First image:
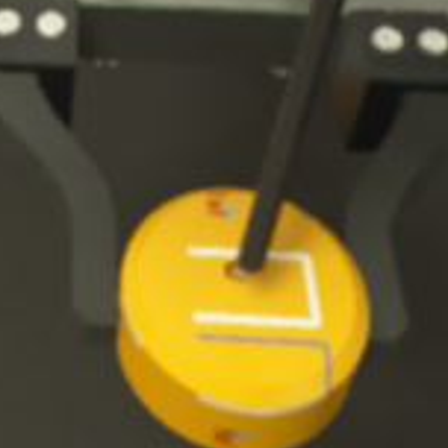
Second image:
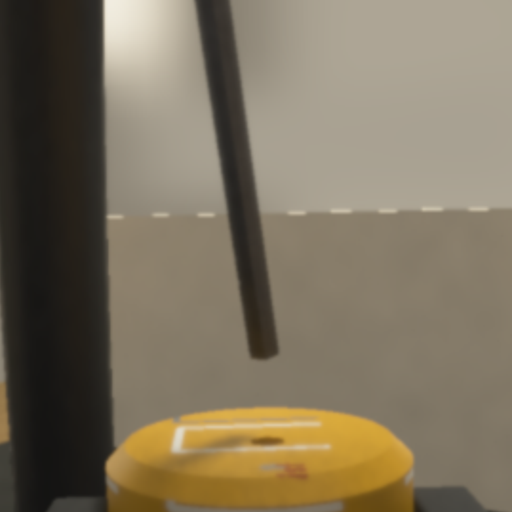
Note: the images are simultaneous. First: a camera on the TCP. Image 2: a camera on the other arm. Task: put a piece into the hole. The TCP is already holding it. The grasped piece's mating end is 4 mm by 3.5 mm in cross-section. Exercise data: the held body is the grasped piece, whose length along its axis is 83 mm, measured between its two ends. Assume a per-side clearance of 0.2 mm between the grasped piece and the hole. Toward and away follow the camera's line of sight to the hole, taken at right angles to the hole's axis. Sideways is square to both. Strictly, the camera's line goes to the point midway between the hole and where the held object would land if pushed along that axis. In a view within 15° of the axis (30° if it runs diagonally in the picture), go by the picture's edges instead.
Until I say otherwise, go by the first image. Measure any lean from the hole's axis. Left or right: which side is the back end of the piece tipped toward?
Right

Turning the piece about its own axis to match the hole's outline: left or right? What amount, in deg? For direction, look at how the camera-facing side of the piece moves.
Can't tell exactly from this view: somewhere between 10.0° left and 20.0° right. I'd look again from closer, or from another side.

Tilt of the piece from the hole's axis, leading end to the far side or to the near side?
near side

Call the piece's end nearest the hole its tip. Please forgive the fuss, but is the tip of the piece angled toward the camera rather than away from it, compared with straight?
Yes

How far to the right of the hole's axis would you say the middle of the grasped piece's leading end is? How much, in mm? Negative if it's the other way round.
1.4

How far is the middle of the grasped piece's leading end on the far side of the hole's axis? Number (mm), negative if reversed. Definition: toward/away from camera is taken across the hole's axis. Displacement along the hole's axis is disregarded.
-4.6

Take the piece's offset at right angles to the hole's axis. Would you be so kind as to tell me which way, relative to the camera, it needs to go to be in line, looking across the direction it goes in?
Away from the camera
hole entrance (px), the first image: [237, 271]
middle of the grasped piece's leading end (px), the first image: [249, 265]
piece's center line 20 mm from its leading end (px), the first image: [282, 153]
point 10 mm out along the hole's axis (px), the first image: [246, 233]
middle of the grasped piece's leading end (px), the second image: [264, 354]
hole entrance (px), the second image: [267, 441]
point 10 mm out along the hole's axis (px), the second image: [265, 356]
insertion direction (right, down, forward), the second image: [0.04, 0.98, 0.20]
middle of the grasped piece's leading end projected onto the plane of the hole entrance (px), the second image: [266, 431]
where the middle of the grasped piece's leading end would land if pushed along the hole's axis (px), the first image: [240, 301]

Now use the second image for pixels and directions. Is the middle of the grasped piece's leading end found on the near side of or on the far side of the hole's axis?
far side

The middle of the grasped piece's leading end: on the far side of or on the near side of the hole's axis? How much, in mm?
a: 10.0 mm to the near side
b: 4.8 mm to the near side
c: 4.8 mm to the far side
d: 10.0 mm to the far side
c
